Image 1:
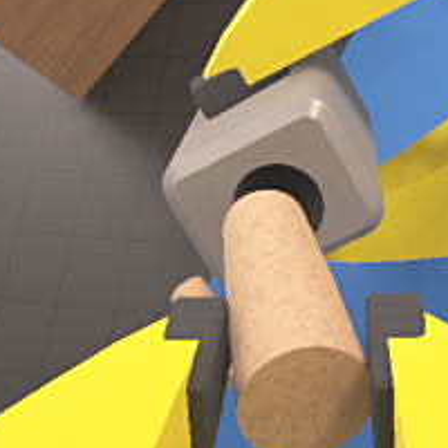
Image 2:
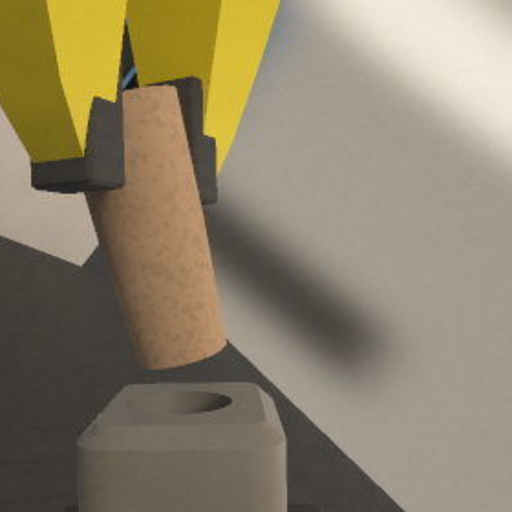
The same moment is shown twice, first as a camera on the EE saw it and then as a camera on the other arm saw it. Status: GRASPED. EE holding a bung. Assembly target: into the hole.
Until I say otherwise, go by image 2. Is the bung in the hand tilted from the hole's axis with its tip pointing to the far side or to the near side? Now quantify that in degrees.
7° to the far side
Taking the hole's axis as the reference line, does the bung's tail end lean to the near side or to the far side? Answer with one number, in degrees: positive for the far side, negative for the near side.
-7
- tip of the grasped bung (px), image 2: (182, 352)
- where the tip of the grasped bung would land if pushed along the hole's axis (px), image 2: (184, 399)
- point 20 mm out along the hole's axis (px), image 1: (268, 267)
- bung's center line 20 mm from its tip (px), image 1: (283, 308)
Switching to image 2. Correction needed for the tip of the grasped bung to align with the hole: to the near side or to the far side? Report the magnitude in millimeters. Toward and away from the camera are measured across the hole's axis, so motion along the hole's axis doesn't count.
1.5 mm to the near side
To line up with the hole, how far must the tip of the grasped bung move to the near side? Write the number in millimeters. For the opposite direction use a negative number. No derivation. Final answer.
1.5
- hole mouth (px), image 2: (178, 401)
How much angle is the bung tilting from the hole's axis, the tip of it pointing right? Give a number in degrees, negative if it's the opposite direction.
13
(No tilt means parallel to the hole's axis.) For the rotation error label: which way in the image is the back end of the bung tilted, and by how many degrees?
Left, 13°
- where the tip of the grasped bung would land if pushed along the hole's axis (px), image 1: (267, 208)
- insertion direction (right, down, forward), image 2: [0.02, 1.00, 0.04]
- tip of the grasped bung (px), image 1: (264, 226)
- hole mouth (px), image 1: (277, 207)
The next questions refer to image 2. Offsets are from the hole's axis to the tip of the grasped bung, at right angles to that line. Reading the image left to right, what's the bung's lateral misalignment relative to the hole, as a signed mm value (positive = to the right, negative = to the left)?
+0.8 mm
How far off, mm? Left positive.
-0.8 mm
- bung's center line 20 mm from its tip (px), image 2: (149, 221)
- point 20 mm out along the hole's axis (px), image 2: (175, 265)
